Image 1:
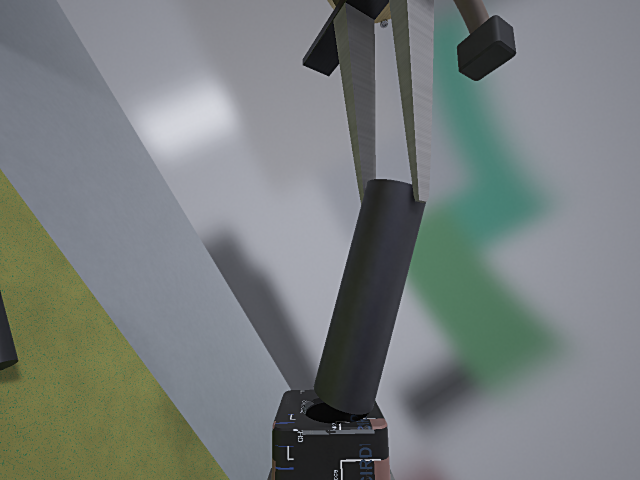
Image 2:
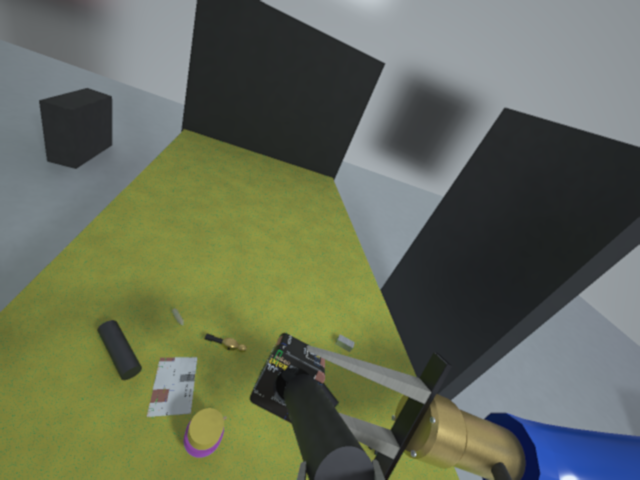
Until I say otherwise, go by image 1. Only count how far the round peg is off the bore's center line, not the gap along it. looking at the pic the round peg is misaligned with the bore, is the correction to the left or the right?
to the left
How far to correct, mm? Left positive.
3.3 mm
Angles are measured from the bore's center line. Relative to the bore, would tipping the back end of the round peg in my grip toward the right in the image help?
No
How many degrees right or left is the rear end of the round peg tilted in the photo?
16° right.
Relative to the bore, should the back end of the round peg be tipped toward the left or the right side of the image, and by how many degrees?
Toward the left side, 16 degrees
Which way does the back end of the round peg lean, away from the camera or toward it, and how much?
Toward the camera, 8 degrees.
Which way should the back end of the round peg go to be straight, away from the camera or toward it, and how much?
Away from the camera, 8 degrees.
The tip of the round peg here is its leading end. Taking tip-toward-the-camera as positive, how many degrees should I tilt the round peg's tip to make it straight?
8 degrees
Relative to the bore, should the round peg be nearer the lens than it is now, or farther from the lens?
Farther
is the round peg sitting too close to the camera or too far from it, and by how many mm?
too close to the camera, 6.5 mm
